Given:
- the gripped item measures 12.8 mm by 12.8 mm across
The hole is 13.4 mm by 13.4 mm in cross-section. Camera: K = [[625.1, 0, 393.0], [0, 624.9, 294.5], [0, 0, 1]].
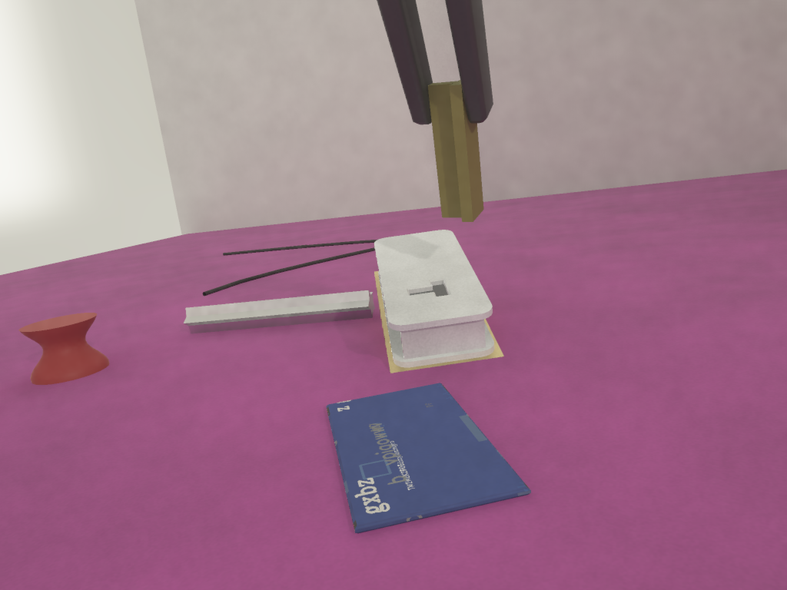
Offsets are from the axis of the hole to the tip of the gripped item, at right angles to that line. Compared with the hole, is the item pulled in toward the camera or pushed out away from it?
Pushed out
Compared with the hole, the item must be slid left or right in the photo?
Left
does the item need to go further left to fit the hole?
yes
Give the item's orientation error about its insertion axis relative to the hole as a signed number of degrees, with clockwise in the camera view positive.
29°
